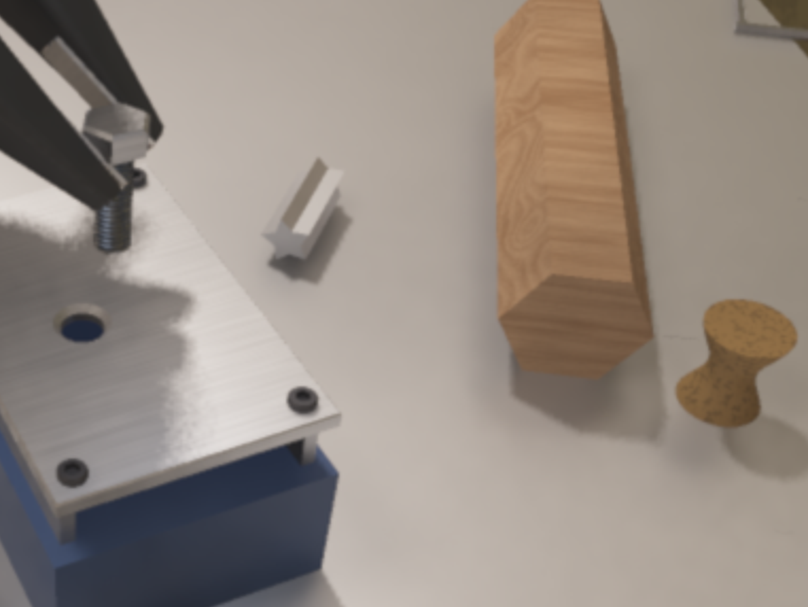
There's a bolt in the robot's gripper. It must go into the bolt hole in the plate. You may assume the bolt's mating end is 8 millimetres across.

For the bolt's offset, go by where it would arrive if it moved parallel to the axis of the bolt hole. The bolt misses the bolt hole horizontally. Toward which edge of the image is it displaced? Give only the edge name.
right
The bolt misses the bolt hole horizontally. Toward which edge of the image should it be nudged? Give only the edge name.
left
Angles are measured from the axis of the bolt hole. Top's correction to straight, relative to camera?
4° toward the camera.
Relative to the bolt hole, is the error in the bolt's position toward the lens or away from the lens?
Away from the lens
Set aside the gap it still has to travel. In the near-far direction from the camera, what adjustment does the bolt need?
Move it nearer the camera.
